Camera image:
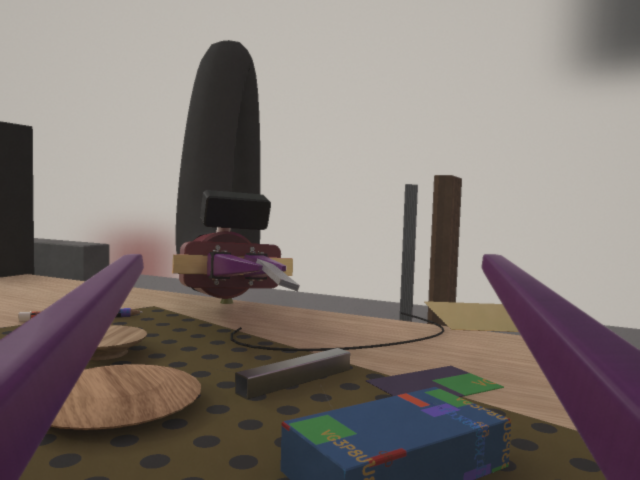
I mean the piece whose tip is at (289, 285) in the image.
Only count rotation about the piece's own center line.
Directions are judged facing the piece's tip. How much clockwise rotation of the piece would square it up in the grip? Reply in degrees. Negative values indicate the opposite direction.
-17

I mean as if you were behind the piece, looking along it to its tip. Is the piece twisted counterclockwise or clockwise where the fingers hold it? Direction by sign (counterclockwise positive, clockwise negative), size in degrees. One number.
17
